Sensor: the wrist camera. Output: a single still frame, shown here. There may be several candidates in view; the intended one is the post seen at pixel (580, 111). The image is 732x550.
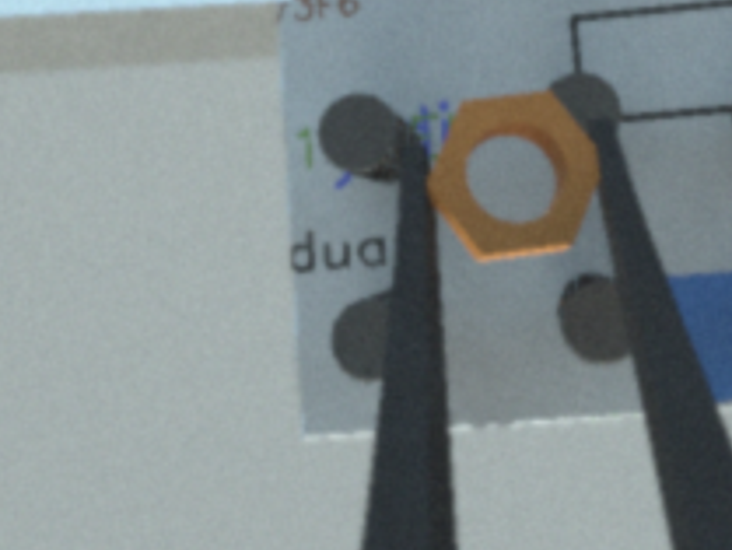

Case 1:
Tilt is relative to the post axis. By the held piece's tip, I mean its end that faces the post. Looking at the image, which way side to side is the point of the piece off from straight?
Left

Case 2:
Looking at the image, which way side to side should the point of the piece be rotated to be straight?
Right

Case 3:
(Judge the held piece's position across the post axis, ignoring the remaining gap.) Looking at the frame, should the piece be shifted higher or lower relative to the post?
Higher

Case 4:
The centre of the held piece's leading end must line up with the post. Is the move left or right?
Right

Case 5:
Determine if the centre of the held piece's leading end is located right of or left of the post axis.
Left

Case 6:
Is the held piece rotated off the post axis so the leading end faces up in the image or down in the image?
Down

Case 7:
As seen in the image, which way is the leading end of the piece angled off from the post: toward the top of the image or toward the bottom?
bottom

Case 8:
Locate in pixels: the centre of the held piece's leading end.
(508, 182)

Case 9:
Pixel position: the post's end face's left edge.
(539, 111)

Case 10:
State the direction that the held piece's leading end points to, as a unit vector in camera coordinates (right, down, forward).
[-0.04, 0.24, 0.97]

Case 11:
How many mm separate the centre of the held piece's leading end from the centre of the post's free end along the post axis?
Unclear when looking along the axis: about 2 to 15 mm. A look from the side would settle it.

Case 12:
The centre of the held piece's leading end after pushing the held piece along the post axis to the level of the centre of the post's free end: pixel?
(510, 186)
